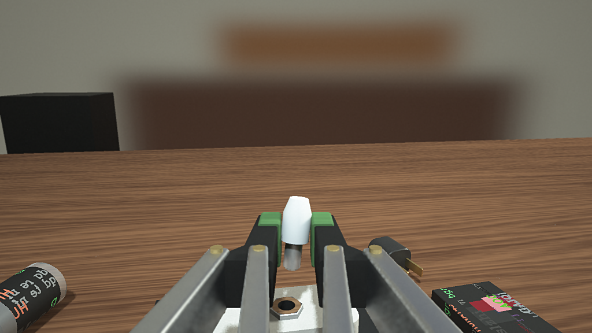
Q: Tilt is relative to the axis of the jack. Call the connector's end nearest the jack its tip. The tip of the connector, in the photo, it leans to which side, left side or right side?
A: left

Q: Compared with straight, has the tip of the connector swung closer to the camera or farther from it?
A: closer

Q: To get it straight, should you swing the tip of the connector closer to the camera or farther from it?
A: farther

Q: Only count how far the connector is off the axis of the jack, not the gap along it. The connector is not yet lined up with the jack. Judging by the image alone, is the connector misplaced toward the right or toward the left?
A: Toward the right

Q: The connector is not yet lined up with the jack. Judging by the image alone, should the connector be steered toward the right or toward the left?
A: Toward the left

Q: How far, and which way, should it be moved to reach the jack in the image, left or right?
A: 2.5 mm left

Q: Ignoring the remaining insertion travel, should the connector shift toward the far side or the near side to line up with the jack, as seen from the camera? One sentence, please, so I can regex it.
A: It should shift toward the far side.

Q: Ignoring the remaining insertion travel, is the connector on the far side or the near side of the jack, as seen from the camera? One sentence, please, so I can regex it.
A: It is on the near side.
